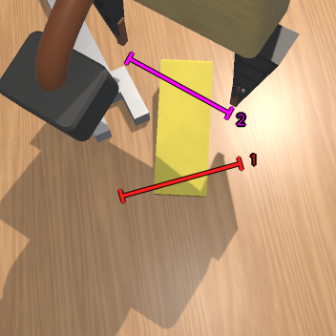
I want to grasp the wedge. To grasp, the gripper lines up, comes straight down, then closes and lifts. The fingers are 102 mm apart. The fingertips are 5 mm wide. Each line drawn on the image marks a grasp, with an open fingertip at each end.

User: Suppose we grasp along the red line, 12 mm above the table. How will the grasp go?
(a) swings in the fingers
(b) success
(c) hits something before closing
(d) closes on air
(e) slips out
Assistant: d
